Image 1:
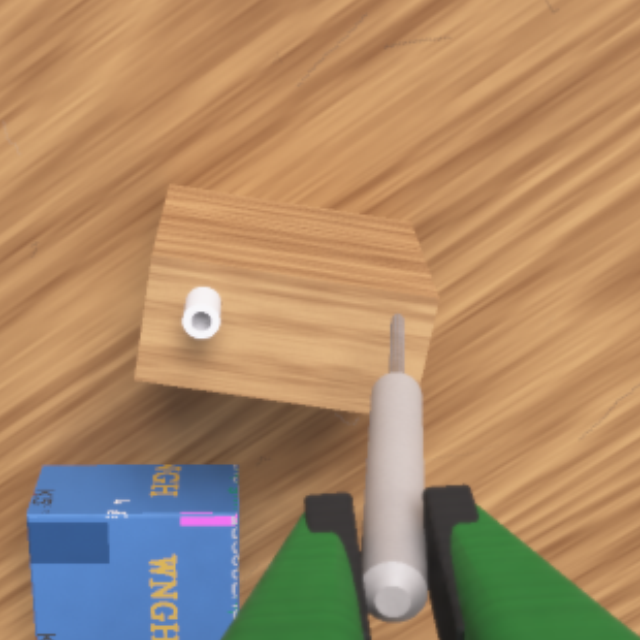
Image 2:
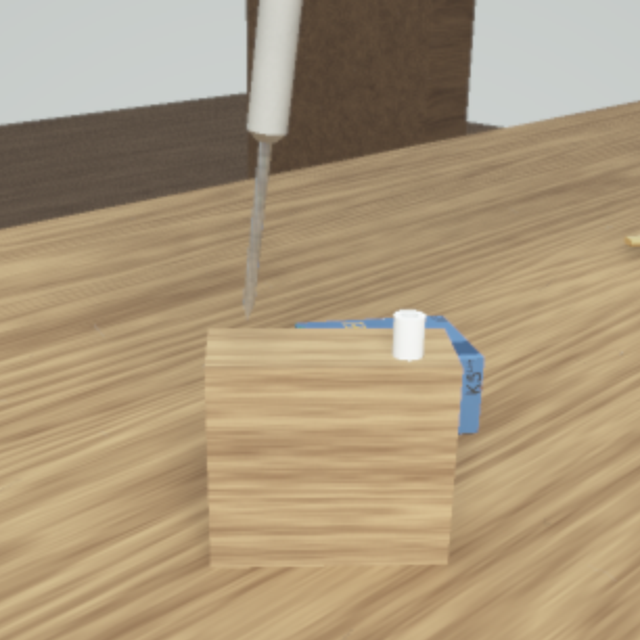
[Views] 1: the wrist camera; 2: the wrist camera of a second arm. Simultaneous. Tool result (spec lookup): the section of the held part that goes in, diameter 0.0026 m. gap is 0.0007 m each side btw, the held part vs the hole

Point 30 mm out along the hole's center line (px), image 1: (193, 386)
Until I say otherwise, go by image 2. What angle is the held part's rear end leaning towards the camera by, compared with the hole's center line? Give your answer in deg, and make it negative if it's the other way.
+1
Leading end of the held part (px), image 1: (397, 314)
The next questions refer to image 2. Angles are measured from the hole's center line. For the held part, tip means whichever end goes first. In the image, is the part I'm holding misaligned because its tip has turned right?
No
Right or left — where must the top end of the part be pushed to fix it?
It must be pushed to the left.
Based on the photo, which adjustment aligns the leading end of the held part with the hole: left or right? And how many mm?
36.3 mm right
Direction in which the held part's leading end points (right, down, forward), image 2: [-0.13, 0.87, 0.47]
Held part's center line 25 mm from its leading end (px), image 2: (259, 206)
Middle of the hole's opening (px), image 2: (409, 315)
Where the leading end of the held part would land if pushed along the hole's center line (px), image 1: (397, 311)
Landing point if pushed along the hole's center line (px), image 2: (247, 327)
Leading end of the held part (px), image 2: (246, 320)
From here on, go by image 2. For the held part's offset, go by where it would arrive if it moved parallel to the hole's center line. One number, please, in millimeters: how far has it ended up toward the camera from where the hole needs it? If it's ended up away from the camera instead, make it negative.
+10.8 mm
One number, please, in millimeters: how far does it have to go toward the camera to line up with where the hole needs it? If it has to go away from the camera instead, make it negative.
-10.8 mm
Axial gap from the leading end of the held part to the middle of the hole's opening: 1.6 mm
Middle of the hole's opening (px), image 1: (201, 321)
